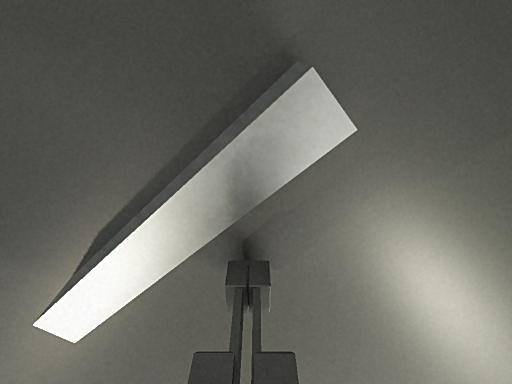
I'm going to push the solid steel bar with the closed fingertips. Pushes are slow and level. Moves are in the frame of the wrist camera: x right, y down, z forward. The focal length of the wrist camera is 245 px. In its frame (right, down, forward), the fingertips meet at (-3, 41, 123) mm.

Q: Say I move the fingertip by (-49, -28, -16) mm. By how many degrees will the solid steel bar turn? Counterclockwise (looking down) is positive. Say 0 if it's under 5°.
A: -21

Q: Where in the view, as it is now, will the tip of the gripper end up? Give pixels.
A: (135, 221)
